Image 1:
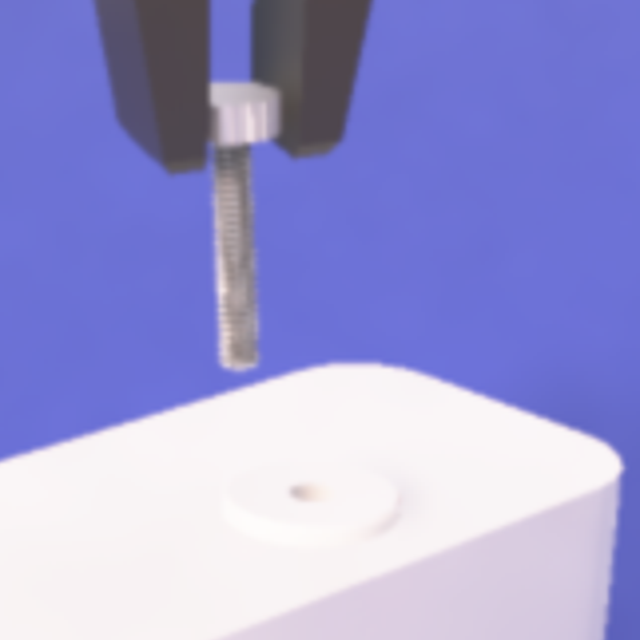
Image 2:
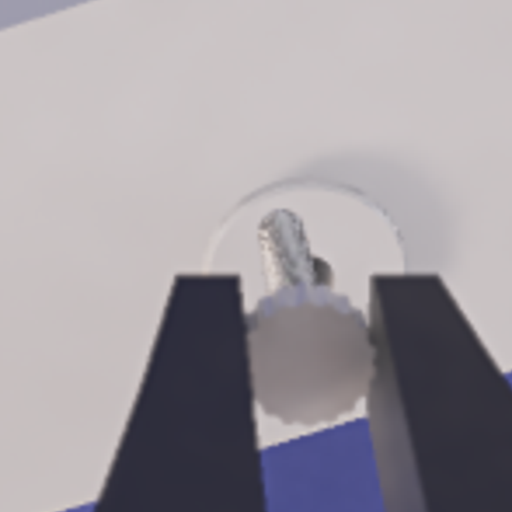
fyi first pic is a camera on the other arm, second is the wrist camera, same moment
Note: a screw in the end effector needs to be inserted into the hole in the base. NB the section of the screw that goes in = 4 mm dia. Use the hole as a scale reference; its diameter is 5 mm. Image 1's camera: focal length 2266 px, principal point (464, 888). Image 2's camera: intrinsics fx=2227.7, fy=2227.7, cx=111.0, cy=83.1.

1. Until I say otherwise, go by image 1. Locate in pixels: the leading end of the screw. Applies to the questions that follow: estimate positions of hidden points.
(240, 362)

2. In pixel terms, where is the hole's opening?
(311, 492)

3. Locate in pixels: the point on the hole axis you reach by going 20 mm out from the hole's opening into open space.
(316, 299)

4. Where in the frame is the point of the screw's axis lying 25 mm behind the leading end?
(229, 109)

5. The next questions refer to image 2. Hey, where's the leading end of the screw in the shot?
(280, 230)

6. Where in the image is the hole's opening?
(306, 281)

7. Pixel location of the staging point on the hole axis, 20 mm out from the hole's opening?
(337, 383)

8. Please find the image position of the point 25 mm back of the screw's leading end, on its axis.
(306, 356)

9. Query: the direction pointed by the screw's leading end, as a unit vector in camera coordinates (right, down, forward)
[0.00, -0.29, 0.96]

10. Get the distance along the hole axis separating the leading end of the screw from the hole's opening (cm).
1.10 cm

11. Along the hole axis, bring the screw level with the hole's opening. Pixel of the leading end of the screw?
(266, 181)

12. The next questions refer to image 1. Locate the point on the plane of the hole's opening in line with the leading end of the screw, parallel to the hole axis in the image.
(239, 464)

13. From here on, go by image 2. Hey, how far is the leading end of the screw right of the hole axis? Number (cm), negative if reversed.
-0.09

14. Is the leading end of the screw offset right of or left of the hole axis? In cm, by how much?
left, 0.09 cm

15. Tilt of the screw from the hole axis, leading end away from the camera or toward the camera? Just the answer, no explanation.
away

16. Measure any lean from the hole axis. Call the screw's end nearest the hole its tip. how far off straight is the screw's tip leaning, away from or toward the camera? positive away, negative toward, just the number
+2°

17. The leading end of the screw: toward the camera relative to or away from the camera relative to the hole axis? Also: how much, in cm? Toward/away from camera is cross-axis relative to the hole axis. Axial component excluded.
toward, 1.01 cm

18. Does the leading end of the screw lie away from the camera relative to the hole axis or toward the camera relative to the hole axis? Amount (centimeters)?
toward, 1.01 cm

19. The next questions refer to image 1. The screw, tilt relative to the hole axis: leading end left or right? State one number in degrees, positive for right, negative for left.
3
